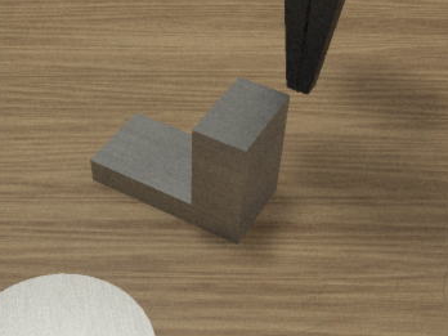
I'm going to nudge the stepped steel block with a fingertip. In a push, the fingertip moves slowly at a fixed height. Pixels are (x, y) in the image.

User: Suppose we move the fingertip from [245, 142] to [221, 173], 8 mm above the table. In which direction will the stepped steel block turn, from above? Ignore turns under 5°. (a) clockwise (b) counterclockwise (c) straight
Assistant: c
